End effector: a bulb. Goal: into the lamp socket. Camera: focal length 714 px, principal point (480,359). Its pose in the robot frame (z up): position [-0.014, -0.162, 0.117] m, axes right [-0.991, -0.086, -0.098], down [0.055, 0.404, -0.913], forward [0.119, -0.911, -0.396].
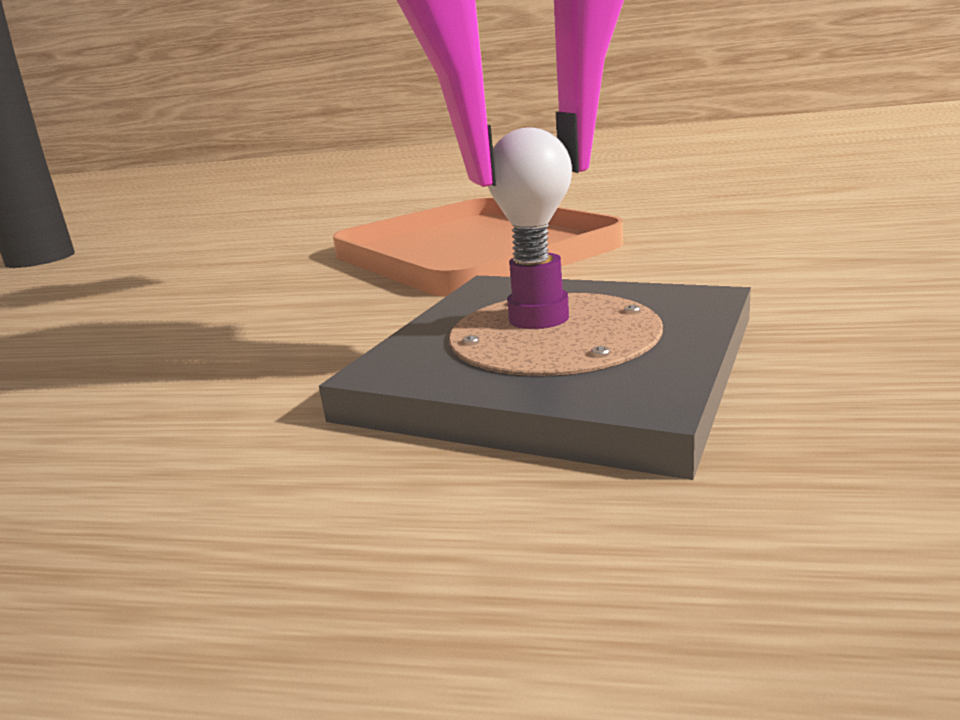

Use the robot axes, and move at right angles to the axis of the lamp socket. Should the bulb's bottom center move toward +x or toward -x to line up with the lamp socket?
-x

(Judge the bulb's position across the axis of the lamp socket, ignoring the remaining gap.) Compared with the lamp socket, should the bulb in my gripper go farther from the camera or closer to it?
It should go farther from the camera.

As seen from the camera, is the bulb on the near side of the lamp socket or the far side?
near

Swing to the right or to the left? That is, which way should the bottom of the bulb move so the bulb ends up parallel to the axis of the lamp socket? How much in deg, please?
Right, 3 degrees

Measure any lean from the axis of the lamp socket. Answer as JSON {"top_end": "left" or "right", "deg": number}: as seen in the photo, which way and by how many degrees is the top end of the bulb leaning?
{"top_end": "right", "deg": 3}

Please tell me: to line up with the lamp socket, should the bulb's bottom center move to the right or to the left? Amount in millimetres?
Right, 1.6 mm

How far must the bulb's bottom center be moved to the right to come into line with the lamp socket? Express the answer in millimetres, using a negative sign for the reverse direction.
1.6

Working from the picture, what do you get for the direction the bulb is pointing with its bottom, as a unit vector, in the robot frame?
[0.05, 0.02, -1.00]

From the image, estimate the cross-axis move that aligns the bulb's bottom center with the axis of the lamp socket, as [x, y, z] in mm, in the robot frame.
[-1.4, -4.7, 0.0]

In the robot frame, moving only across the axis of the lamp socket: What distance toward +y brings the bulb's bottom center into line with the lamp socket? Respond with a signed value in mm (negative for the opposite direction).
-4.7

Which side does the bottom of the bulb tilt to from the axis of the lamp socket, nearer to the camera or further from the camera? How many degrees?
Nearer, 1 degree

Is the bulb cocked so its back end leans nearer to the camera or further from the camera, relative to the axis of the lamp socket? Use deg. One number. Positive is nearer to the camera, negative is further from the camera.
-1

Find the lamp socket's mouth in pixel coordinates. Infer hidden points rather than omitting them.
(534,259)

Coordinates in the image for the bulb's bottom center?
(530,259)

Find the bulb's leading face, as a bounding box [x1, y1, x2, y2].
[512, 254, 548, 263]

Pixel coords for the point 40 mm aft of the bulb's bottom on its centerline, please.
(527,149)

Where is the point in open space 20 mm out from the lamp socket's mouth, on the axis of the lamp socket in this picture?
(531,207)

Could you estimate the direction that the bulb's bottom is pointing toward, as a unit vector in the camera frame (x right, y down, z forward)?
[0.05, 0.92, 0.38]

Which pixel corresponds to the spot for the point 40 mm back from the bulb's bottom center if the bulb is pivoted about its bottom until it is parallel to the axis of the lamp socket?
(522,150)

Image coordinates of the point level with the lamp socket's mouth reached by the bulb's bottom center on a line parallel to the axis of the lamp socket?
(530,263)

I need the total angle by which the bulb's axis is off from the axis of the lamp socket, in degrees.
3 degrees
